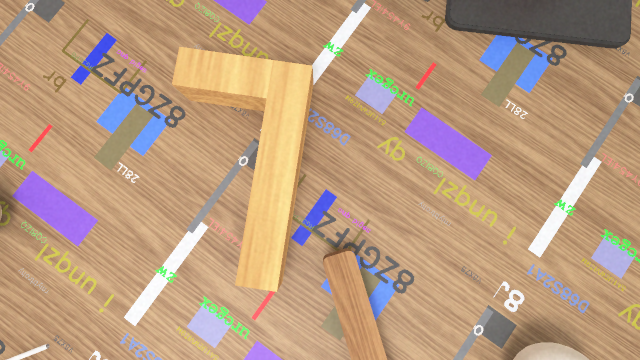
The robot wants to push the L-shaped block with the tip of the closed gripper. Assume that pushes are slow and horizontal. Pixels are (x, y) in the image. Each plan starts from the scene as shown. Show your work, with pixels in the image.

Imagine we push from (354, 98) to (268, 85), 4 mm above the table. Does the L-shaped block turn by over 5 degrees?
Center of mass: (263, 146)
Looking along the push, its line passes 51 mm right of the center of mass.
Pushing on the right turns it counterclockwise.
Answer: Yes

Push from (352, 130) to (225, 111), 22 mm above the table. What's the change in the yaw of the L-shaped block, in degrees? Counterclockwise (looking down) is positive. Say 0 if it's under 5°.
Center of mass: (263, 146)
Looking along the push, its line passes 21 mm right of the center of mass.
Pushing on the right turns it counterclockwise.
Answer: 38
